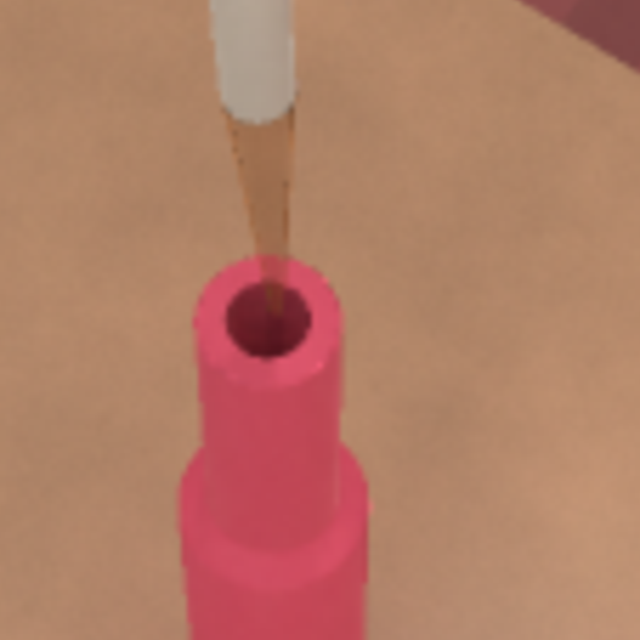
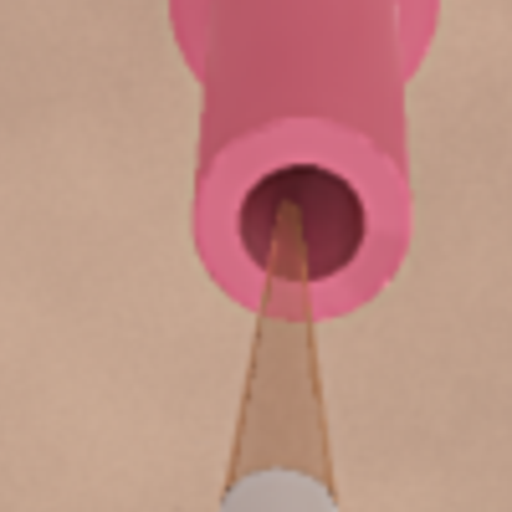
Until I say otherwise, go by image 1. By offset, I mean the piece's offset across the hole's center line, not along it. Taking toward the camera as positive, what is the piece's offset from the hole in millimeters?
-1.2 mm

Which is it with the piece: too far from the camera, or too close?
Too far from the camera, 1.2 mm.

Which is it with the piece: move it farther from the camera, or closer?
Move it closer to the camera, 1.2 mm.

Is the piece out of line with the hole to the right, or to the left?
right

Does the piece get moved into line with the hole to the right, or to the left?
left

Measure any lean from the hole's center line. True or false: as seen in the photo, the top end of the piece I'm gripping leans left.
True
